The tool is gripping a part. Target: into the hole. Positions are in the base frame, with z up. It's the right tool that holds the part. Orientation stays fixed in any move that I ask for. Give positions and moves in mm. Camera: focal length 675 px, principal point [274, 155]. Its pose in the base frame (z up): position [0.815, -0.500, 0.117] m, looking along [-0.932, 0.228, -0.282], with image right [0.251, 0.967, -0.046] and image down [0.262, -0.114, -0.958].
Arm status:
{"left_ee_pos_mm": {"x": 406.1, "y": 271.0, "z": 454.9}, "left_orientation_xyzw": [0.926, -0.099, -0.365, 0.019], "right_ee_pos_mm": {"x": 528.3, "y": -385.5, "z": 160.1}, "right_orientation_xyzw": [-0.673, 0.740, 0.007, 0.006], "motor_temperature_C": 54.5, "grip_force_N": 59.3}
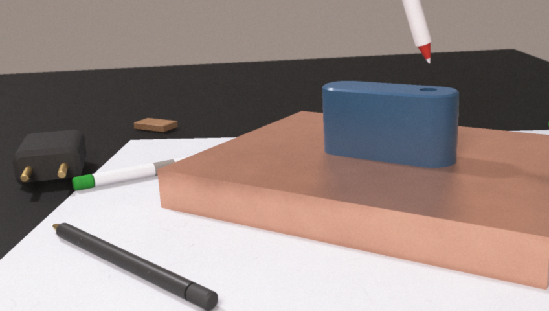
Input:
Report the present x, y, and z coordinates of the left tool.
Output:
{"x": 406.1, "y": 271.0, "z": 454.9}

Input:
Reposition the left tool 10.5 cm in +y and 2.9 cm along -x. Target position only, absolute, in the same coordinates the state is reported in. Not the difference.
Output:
{"x": 377.1, "y": 376.0, "z": 454.9}
